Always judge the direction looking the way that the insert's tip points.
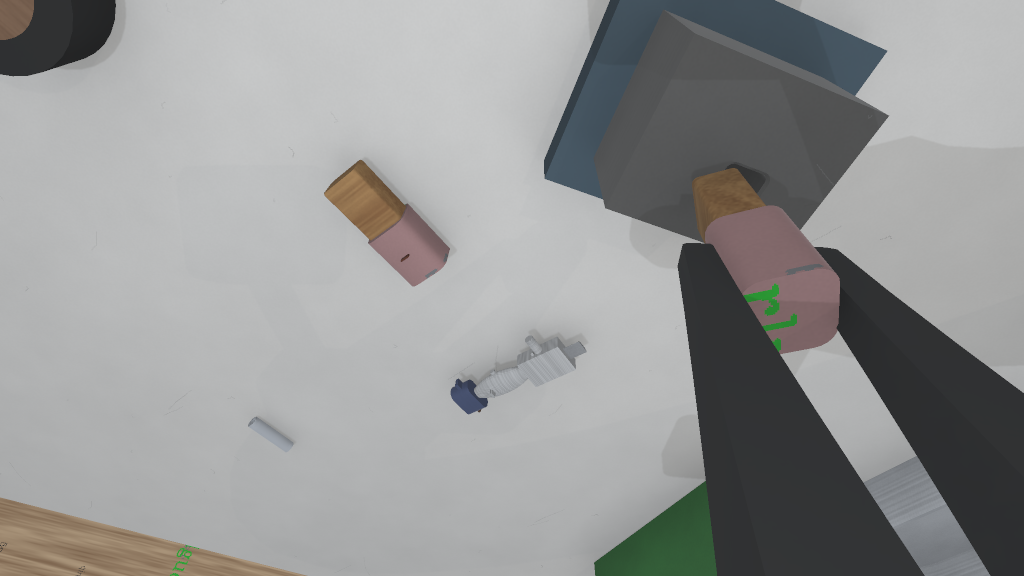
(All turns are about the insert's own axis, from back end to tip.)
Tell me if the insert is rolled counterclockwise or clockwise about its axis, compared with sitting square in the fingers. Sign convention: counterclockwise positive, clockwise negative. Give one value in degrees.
18.6
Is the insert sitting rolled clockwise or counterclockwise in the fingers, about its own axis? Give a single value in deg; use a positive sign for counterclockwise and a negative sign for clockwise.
18.6
